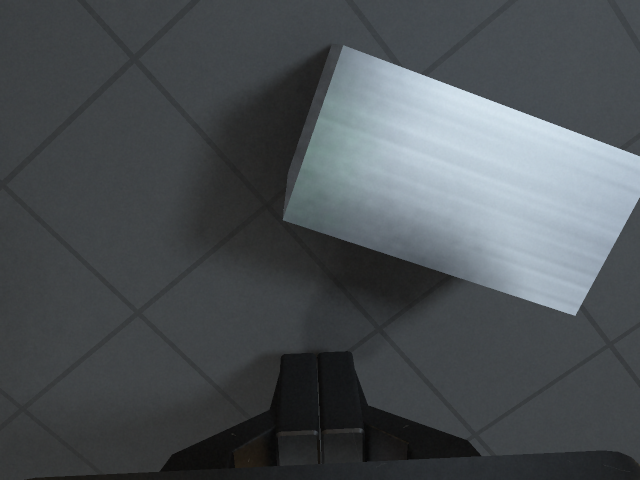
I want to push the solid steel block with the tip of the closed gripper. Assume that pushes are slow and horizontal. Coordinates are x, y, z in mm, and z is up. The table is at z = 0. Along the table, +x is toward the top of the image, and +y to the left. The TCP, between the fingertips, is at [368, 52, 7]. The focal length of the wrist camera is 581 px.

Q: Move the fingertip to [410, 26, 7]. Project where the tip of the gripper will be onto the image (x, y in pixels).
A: [447, 195]

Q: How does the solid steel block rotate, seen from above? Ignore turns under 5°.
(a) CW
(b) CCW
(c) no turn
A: b
